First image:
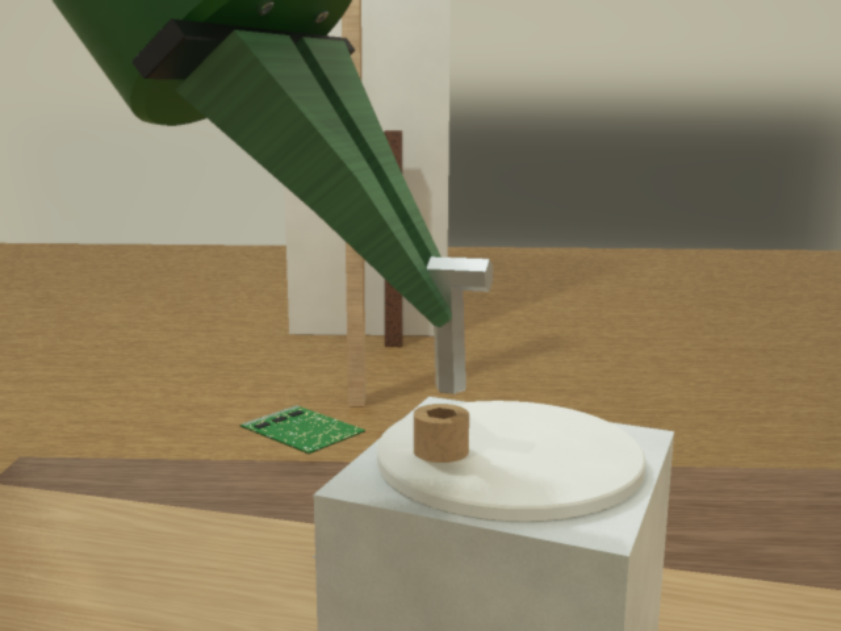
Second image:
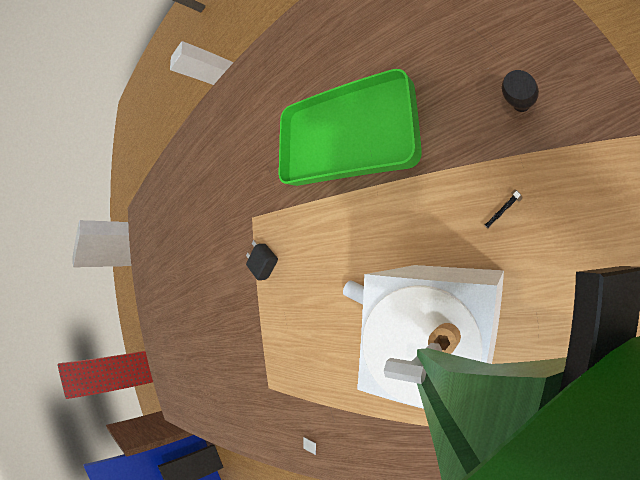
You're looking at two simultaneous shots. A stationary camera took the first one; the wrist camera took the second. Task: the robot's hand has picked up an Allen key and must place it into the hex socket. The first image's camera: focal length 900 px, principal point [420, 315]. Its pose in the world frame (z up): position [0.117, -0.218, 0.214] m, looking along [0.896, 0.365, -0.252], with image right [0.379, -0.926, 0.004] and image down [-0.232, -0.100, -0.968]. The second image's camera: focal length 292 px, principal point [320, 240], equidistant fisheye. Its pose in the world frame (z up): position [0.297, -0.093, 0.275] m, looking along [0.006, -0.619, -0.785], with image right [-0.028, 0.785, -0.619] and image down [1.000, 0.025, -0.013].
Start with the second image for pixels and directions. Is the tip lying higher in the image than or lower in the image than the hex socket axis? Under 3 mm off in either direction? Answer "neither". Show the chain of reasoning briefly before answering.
Tip at [434, 350], hex socket at [442, 342]
Gap along the axis ≈ 7.0 mm
Pushed straight in, it lands at [438, 346]
Its miss has a component of 4.1 px toward the bottom of the picture
Scale that way ≈ 1.68 px/mm
Offset = 4.1 / 1.68 = 2.4 mm
Answer: neither
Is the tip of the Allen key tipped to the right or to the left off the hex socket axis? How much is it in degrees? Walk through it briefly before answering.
Tip at [434, 350]
30 mm back along its center line: [417, 367]
If it were straight, that would be at [415, 370]
The difference has a component of 1.8 px to the right
At about 2.09 px/mm, that's 1.8 / 2.09 = 0.9 mm
Its tail end leans asin(0.9 / 30) = 2° that way, so its tip points to the left
Answer: 2 degrees left
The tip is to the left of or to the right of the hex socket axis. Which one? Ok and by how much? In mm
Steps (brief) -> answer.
Tip at [434, 350], hex socket at [442, 342]
Gap along the axis ≈ 7.0 mm
Pushed straight in, it lands at [438, 346]
Its miss has a component of 3.5 px to the left
Scale that way ≈ 1.7 px/mm
Offset = 3.5 / 1.7 = 2.1 mm
Answer: 2.1 mm left
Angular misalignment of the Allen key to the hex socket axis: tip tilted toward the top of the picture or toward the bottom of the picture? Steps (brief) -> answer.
Tip at [434, 350]
30 mm back along its center line: [417, 367]
If it were straight, that would be at [415, 370]
The difference has a component of 3.2 px toward the top of the picture
At about 1.99 px/mm, that's 3.2 / 1.99 = 1.6 mm
Its tail end leans asin(1.6 / 30) = 3° that way, so its tip points toward the bottom of the picture
Answer: down
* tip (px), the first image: [450, 389]
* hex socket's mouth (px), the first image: [441, 413]
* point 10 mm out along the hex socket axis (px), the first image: [441, 381]
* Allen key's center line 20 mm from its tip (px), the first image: [448, 325]
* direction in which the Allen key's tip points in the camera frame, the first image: [0.04, 0.96, 0.29]
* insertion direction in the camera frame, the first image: [0.00, 0.97, 0.25]
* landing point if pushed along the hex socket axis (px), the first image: [450, 411]
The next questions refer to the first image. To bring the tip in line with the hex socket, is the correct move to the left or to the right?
left
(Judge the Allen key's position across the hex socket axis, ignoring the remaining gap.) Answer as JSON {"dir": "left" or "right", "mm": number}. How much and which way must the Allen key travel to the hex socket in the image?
{"dir": "left", "mm": 2.7}
